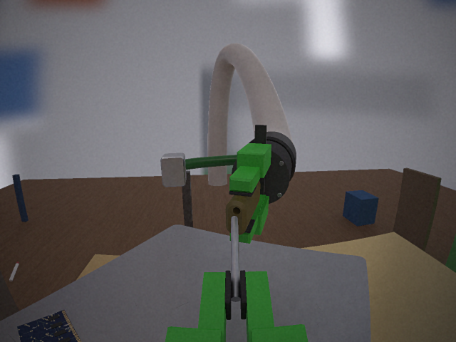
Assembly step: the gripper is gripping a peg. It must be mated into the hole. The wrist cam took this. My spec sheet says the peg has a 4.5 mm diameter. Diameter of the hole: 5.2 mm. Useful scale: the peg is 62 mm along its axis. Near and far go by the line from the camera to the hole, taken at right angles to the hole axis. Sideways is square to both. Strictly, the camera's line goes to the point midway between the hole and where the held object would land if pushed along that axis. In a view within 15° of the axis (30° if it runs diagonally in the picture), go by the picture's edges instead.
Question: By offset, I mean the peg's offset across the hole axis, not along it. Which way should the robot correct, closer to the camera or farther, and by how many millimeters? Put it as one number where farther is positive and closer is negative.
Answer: -3 mm

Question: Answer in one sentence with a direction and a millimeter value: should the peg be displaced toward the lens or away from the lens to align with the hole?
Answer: It should be displaced 3 mm toward the lens.

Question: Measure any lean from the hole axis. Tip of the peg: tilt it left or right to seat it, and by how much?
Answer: Right by 19°

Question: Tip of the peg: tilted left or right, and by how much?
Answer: Left by 19°

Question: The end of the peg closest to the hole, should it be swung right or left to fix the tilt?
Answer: It should be swung right.
